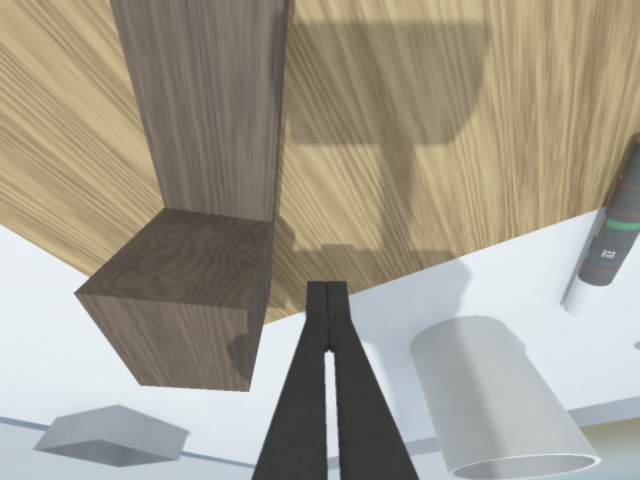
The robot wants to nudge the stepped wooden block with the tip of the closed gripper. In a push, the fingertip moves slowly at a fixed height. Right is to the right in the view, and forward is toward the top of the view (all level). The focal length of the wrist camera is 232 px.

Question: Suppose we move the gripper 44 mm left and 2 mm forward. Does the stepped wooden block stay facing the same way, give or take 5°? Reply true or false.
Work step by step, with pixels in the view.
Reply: The push goes from (326, 285) to (237, 282).
In the view, it goes mostly left.
The center of mass is at (212, 264). Projected to the push's height, it's at (204, 281).
The push's line passes through the center of mass.
Pushing left, through the center of mass, slides it with almost no turn.
Answer: true
